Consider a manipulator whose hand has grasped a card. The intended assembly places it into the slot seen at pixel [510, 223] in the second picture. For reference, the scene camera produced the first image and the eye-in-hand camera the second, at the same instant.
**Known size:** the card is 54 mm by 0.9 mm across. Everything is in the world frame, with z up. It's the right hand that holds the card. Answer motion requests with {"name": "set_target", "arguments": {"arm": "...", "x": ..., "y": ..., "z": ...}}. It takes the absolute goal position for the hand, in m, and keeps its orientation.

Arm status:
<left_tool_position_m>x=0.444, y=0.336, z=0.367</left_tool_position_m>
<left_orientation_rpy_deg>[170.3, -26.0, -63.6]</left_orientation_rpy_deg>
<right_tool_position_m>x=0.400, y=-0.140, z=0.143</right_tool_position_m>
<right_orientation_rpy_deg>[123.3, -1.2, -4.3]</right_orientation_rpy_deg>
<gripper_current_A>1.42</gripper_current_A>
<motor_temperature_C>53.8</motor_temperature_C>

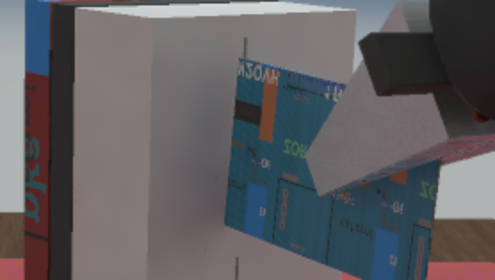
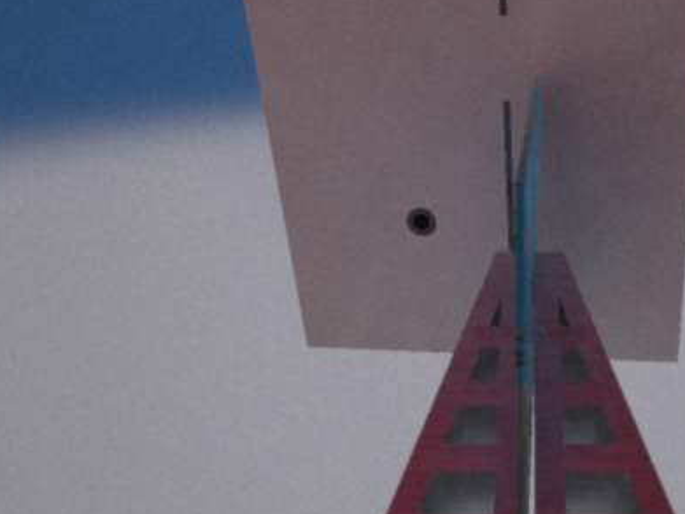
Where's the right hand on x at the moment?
0.400

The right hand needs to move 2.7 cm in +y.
{"name": "set_target", "arguments": {"arm": "right", "x": 0.400, "y": -0.113, "z": 0.143}}
